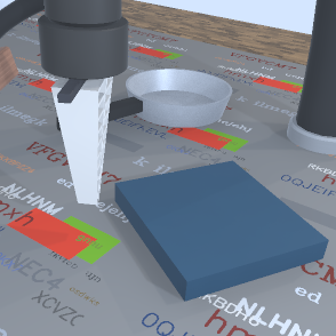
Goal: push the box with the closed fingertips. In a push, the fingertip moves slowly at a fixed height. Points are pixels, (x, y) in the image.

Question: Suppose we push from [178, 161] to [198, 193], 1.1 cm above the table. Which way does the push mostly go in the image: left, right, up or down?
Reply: down

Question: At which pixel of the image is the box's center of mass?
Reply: [212, 218]

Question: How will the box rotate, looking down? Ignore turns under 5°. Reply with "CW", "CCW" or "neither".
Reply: neither
